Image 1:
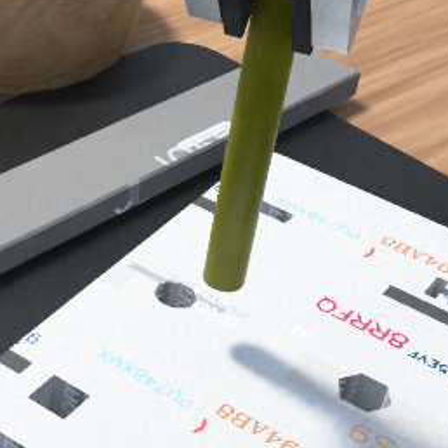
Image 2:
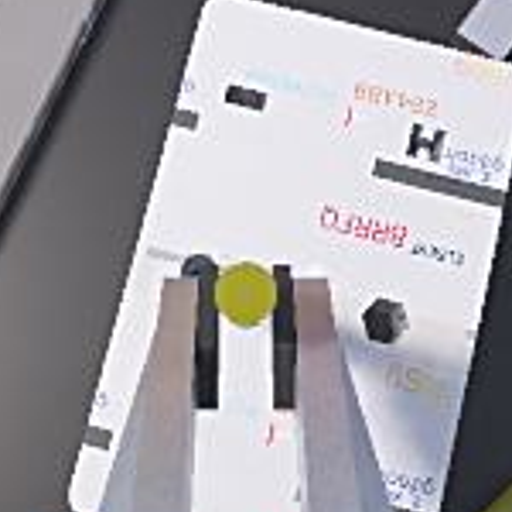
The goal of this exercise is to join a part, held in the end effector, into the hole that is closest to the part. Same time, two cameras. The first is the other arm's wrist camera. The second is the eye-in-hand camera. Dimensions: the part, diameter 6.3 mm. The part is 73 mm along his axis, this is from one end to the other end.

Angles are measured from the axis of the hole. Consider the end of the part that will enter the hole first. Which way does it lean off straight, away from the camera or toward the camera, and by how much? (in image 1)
Away from the camera, 4°
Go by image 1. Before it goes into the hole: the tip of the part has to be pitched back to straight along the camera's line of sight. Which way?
Toward the lens
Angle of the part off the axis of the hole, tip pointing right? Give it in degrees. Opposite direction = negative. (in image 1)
1
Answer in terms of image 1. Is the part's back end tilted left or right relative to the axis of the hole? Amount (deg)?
1 degree left
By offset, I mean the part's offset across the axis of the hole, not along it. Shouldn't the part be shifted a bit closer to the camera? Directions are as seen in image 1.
No
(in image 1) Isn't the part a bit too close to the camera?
Yes
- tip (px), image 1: (223, 277)
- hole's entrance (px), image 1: (176, 294)
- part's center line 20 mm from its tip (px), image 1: (245, 170)
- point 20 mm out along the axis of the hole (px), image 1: (197, 191)
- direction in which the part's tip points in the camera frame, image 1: [-0.02, 0.77, 0.64]
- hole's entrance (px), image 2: (199, 273)
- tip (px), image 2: (245, 309)
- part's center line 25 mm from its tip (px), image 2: (245, 305)
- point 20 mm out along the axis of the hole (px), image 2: (196, 256)
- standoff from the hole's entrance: 12 mm
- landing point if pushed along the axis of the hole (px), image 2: (244, 316)
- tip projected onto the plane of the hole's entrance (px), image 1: (210, 336)
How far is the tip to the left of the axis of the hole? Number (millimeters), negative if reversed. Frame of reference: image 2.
-8
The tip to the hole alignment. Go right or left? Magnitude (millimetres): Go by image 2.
8 mm left
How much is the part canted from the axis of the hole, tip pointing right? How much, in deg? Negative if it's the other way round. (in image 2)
1
